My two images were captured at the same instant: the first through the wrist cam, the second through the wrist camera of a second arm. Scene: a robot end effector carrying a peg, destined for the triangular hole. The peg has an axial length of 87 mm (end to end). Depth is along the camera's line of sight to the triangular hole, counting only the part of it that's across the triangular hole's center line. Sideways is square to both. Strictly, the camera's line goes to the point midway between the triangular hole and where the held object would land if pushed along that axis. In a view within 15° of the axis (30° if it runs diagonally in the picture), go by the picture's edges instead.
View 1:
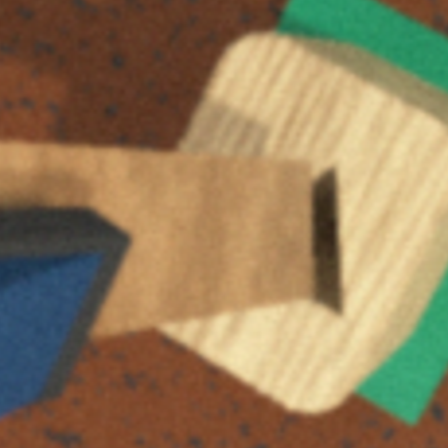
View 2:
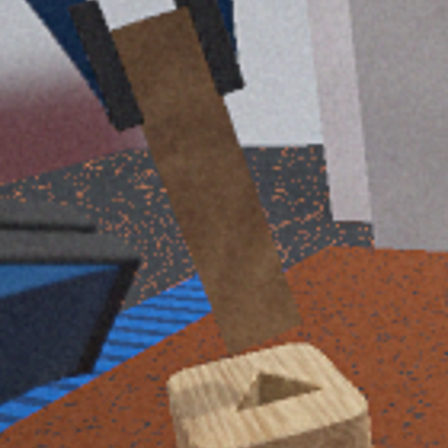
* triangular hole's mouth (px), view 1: (295, 242)
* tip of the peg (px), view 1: (277, 229)
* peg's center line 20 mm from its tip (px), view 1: (209, 233)
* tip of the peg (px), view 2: (260, 332)
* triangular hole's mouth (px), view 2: (272, 389)
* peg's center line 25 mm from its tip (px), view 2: (230, 250)
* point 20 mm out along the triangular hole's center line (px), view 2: (262, 321)
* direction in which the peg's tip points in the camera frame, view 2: [0.28, 0.89, 0.35]
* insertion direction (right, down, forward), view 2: [0.11, 0.95, 0.30]
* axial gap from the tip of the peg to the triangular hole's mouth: 15.3 mm
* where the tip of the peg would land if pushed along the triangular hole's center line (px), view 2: (268, 383)
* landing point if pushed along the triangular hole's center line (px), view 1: (306, 219)
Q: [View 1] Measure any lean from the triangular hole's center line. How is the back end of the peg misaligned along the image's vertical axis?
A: Tilted up
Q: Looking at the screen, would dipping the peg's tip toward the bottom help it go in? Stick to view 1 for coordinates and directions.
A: No
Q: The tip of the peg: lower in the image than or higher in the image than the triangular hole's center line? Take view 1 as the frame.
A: higher
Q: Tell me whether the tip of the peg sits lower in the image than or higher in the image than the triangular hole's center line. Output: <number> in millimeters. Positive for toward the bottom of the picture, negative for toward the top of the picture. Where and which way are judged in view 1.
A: -3.0
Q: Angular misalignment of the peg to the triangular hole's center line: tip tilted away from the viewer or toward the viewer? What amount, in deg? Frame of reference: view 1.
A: 7° toward
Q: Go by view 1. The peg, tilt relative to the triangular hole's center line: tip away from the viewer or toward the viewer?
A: toward
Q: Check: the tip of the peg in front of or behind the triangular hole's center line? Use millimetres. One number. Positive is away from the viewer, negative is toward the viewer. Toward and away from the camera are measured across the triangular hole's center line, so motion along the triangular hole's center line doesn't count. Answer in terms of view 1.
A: -3.5
